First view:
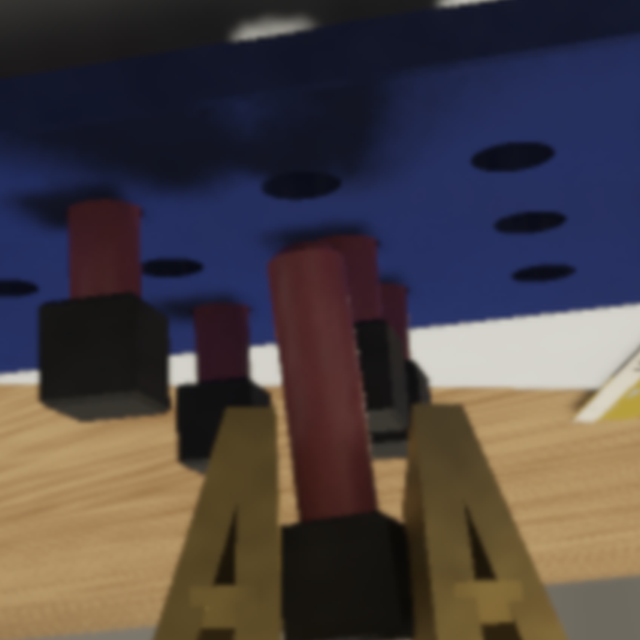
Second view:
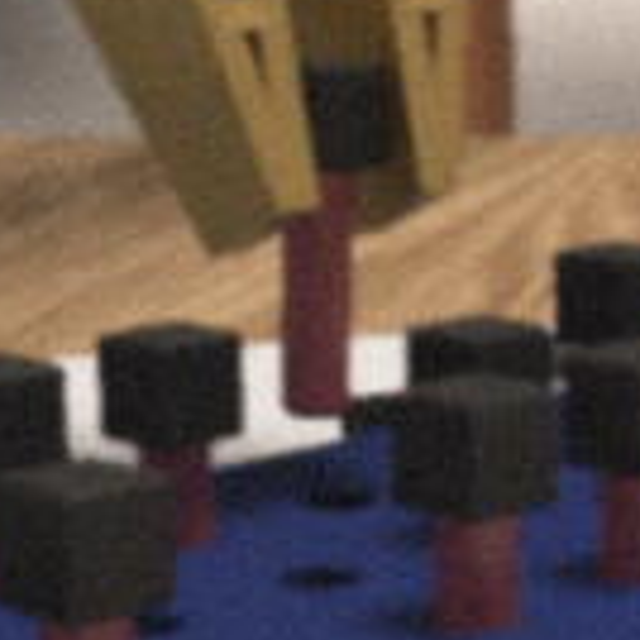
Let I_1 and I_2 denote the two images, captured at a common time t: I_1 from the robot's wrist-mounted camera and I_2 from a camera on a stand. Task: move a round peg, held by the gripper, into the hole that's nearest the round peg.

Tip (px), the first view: (303, 249)
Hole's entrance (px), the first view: (301, 186)
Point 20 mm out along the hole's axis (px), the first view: (314, 414)
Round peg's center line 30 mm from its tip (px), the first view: (353, 624)
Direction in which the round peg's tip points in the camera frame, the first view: [-0.12, -0.94, 0.32]
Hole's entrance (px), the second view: (338, 501)
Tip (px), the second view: (314, 416)
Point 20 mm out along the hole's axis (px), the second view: (331, 278)
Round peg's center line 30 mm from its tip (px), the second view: (322, 79)
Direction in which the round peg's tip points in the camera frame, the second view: [-0.03, 0.98, 0.17]
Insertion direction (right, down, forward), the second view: [0.03, 0.98, 0.21]
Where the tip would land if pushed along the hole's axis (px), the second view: (316, 493)
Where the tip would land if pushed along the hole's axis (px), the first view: (298, 170)

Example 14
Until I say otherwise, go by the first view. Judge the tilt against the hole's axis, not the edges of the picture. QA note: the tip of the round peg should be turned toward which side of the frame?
Right

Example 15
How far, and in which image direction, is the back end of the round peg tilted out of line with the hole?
4° to the right

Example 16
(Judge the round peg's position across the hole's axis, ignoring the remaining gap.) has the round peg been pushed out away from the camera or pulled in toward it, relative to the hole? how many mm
pulled in toward the camera, 3.9 mm

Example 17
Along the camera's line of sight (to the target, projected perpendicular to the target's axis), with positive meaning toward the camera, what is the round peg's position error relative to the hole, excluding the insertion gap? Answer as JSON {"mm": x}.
{"mm": 3.9}
